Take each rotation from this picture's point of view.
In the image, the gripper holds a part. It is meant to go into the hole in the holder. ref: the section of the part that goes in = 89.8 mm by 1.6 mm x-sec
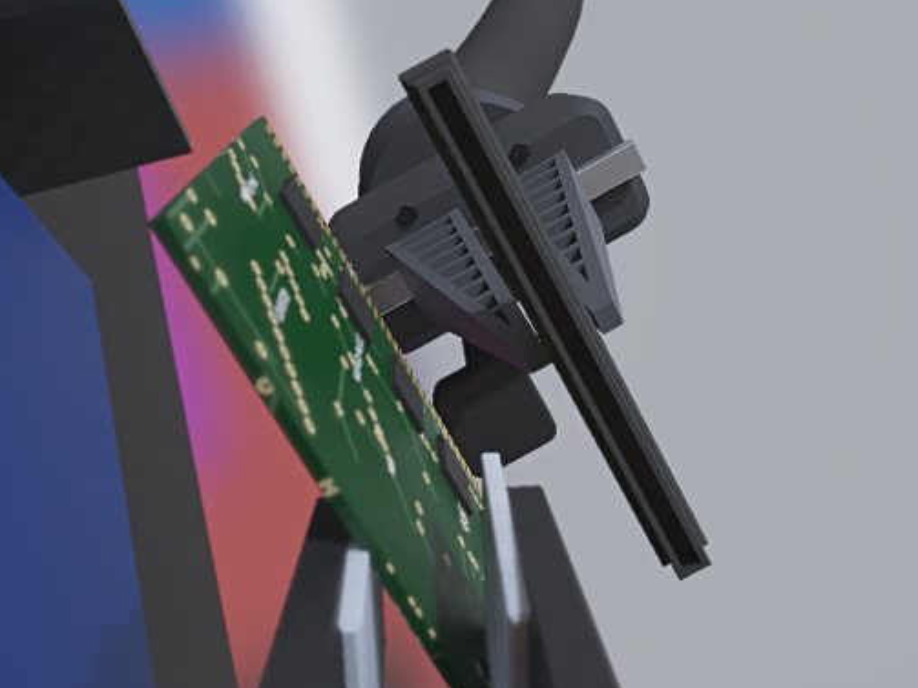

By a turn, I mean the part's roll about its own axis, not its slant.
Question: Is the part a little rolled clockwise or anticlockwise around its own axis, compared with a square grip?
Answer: anticlockwise
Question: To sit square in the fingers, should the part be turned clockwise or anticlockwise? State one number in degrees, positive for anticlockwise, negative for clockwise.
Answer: -25.8
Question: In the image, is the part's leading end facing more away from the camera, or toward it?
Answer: away
